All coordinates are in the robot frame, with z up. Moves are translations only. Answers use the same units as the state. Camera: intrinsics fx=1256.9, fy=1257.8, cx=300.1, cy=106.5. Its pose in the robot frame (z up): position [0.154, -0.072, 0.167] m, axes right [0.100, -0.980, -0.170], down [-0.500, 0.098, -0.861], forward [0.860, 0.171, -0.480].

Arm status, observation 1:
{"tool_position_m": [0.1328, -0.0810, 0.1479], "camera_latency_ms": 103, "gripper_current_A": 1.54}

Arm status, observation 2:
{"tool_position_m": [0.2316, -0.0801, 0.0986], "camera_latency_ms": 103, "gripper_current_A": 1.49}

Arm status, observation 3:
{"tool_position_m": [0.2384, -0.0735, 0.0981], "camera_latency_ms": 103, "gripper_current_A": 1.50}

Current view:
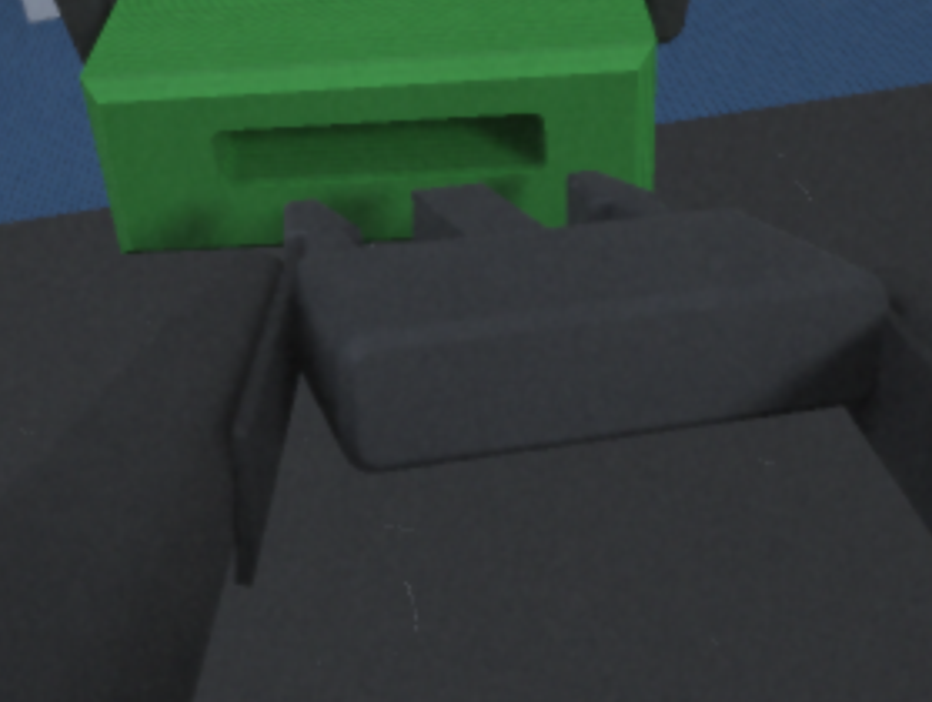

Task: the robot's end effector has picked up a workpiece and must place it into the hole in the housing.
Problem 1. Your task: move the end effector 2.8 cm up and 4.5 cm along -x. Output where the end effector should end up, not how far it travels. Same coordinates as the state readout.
[0.1934, -0.0735, 0.1261]
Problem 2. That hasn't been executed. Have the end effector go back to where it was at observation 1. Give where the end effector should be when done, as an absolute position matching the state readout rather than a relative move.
[0.1328, -0.0810, 0.1479]
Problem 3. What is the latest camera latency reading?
103 ms
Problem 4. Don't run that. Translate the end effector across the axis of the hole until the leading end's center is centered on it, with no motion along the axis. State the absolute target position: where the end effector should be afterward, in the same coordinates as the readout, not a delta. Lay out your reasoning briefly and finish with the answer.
Now at [0.2384, -0.0735, 0.0981]
Move by [-0.0001, 0.0079, -0.0006]
x: 0.2384 - 0.0001 = 0.2383
y: -0.0735 + 0.0079 = -0.0656
z: 0.0981 - 0.0006 = 0.0975
Answer: [0.2383, -0.0656, 0.0975]
